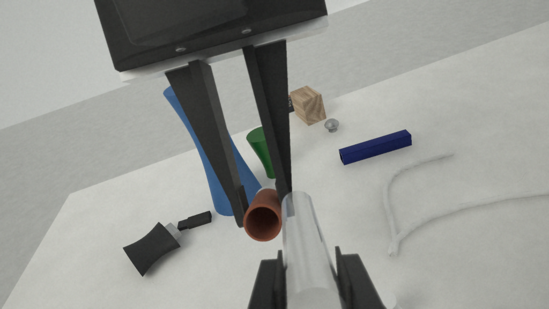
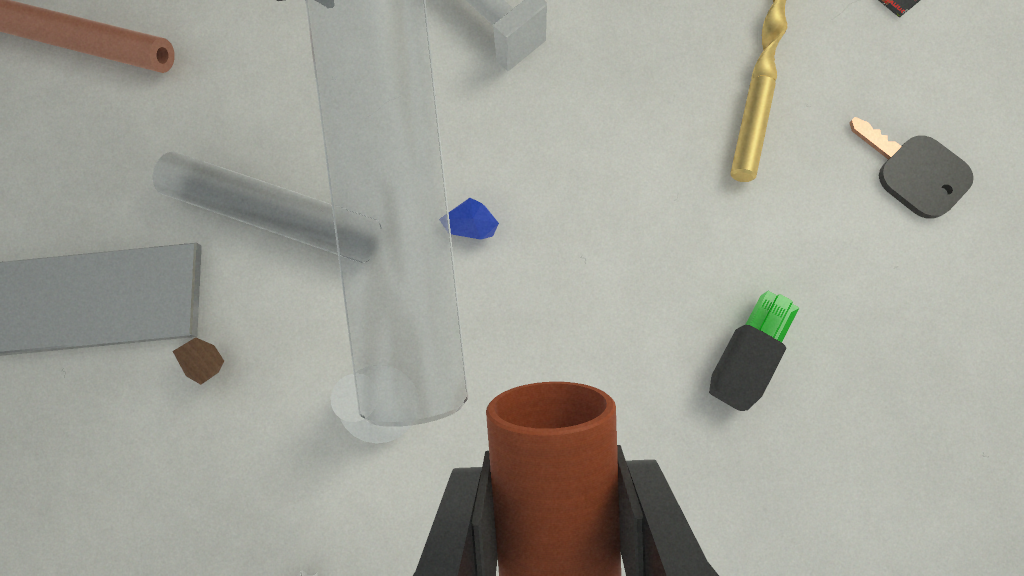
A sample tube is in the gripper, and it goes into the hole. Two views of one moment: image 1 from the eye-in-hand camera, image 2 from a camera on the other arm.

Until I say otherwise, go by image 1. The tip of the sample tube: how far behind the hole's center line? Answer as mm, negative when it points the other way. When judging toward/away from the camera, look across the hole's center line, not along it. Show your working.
Image 1: leading end at (297, 205), hole at (262, 223)
Image 2: leading end at (415, 409), hole at (550, 404)
Let g be the gap along the axis, d the offset away from image 1's camera, and s the offset to the right in image 1
s ≈ 16.6 mm
In image 1 it looks -14.3 mm out along the axis: 0.33 g + 0.93 d - 0.13 s = -14.3
In image 2 it looks 0.1 mm out along the axis: 0.92 g + 0.36 d + 0.16 s = 0.1
Solving: g = 2.7 mm, d = -14.0 mm
Answer: -14.0

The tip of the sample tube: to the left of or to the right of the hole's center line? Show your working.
Leading end at (297, 205), hole at (262, 223)
Gap along the axis ≈ 2.7 mm
Pushed straight in, it lands at (297, 204)
Its miss has a component of 31.1 px to the right
Scale that way ≈ 1.88 px/mm
Offset = 31.1 / 1.88 = 16.5 mm
Answer: right

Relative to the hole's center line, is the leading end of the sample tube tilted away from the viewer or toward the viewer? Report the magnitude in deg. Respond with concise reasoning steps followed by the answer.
If it were straight, the sample tube would be seen about 15° from end-on
It's seen about 20° from end-on
Its back end leans 20 - 15 = 5° away from the viewer, so its leading end points toward the viewer
Answer: toward, 5 degrees

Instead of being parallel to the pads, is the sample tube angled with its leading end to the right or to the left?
left
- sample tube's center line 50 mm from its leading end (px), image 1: (305, 253)
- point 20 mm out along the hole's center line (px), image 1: (257, 236)
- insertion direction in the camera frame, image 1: [0.07, -0.11, 0.99]
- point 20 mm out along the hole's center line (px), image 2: (543, 283)
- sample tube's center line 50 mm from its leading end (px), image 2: (375, 75)
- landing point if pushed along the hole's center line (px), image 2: (416, 425)
